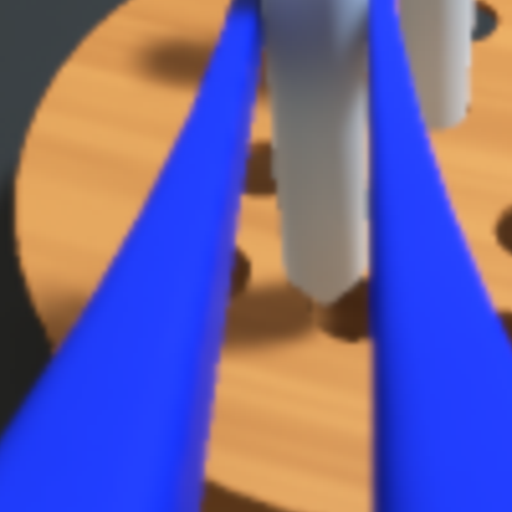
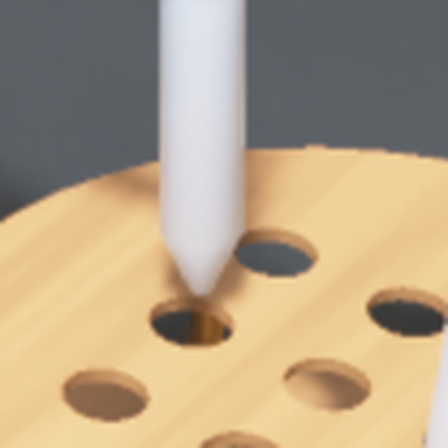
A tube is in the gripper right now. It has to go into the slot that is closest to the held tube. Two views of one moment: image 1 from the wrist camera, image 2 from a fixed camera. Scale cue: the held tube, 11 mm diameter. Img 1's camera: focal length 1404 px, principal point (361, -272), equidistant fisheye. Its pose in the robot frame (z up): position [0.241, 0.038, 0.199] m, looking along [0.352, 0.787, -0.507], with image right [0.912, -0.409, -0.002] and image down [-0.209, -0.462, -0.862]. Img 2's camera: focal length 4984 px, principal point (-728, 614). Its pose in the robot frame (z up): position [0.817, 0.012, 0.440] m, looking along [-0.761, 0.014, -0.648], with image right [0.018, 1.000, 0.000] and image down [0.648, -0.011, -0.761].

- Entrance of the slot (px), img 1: (352, 308)
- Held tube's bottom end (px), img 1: (325, 296)
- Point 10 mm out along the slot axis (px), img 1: (351, 265)
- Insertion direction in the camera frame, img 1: [0.00, 0.86, 0.51]
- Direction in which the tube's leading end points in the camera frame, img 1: [0.00, 0.80, 0.61]
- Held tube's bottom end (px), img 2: (201, 289)
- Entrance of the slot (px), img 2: (191, 322)
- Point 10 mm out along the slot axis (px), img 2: (201, 262)
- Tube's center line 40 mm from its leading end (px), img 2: (202, 35)
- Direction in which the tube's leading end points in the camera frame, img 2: [0.11, 0.79, 0.61]
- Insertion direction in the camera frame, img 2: [0.00, 0.76, 0.65]
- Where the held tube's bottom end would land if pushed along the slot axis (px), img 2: (198, 307)
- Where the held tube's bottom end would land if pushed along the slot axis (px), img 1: (326, 308)
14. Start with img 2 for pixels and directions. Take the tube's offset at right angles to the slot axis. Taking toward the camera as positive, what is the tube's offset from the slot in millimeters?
-3.5 mm
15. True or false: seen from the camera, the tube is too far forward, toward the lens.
False
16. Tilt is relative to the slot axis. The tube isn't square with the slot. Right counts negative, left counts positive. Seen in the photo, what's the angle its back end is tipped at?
6.7°
